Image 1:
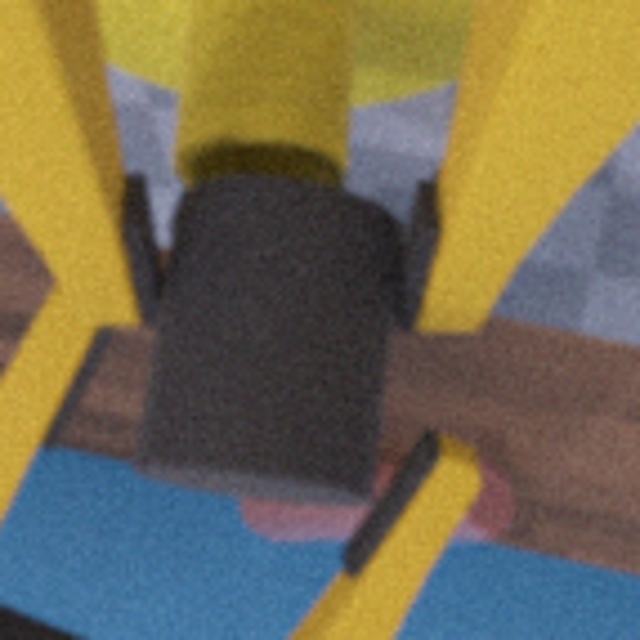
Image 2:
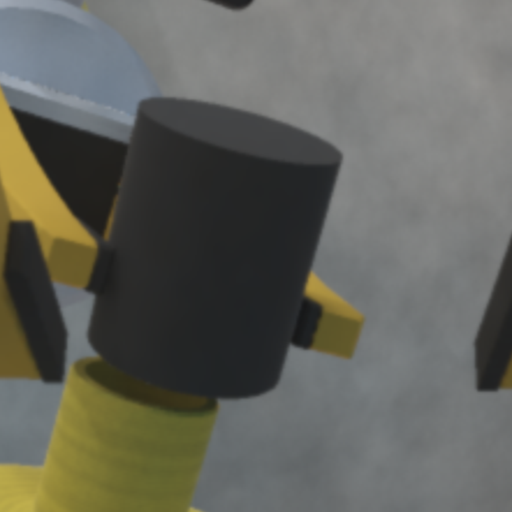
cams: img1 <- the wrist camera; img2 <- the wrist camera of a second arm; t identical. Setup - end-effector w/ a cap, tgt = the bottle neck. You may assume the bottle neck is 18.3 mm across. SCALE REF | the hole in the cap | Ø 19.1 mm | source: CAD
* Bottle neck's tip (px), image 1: (259, 176)
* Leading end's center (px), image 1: (290, 216)
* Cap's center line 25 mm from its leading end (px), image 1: (256, 459)
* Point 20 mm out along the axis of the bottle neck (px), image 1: (243, 361)
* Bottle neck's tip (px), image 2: (146, 383)
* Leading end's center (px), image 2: (184, 355)
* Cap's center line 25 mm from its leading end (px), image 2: (235, 153)
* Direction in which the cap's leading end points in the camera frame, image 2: [-0.25, 0.90, 0.34]
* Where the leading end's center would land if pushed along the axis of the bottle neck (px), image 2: (174, 388)
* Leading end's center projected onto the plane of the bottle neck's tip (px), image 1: (293, 179)

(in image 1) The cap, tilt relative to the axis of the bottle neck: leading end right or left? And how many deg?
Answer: Right, 3 deg

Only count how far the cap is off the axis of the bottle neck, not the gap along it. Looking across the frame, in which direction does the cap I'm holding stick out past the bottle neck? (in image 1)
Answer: To the right.

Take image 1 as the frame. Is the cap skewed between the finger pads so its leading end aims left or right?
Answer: Right

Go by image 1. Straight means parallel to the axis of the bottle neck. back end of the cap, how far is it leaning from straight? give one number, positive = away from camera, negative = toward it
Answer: +6°

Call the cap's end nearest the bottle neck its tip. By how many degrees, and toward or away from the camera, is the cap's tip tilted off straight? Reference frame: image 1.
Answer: 6 degrees, toward the camera.
